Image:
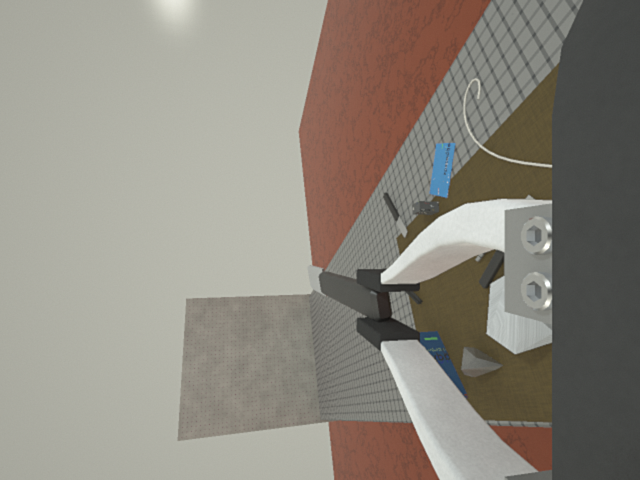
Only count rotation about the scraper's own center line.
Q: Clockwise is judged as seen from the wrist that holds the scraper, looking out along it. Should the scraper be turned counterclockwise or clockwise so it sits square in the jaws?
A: clockwise
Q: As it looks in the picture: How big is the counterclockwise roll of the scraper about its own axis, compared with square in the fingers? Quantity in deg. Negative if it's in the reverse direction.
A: 10
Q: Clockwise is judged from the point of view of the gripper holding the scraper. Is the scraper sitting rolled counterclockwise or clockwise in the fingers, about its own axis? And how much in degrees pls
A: counterclockwise, 10°
